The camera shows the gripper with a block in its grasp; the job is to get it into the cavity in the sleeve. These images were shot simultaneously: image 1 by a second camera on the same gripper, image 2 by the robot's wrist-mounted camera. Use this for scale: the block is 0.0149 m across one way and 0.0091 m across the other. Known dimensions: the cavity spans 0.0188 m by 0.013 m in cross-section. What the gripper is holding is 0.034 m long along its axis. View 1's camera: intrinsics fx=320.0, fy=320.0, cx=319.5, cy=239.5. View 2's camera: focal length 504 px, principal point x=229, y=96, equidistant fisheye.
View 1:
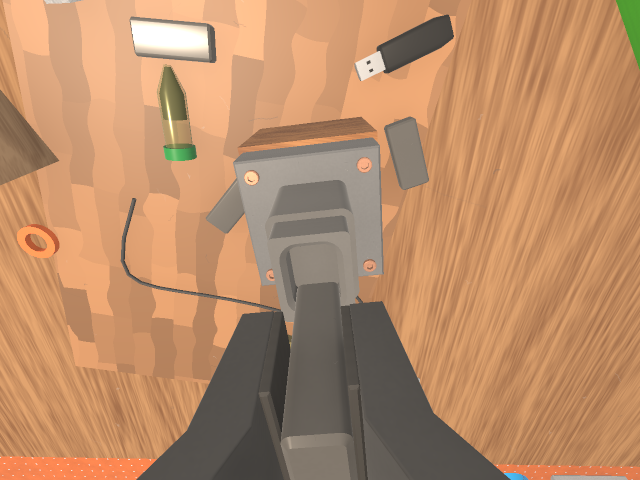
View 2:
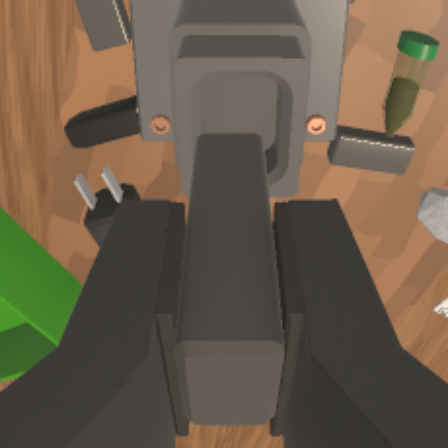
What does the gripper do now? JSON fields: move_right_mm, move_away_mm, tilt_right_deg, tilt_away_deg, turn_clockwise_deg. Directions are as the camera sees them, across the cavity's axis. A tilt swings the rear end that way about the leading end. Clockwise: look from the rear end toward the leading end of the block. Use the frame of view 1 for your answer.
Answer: {"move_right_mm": -1.8, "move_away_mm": 0.2, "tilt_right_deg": 0, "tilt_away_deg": 0, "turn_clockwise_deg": 0}
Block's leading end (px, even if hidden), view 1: x=321, y=308
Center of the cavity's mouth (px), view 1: x=314, y=280
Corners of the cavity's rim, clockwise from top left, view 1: x=283, y=250, x=335, y=245, x=342, y=306, x=294, y=311
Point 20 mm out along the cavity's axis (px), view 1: x=312, y=335
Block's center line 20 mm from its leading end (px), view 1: x=321, y=383
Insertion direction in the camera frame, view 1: [0.00, -0.45, 0.89]
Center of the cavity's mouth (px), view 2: x=240, y=133
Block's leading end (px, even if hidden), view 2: x=229, y=175
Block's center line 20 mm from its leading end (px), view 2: x=229, y=281
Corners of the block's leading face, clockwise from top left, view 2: x=202, y=135, x=256, y=135, x=254, y=211, x=204, y=211
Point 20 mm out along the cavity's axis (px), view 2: x=243, y=214
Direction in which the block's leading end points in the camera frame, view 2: [0.00, -0.45, 0.89]
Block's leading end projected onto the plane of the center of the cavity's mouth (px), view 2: x=229, y=133
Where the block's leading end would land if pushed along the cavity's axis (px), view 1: x=320, y=279
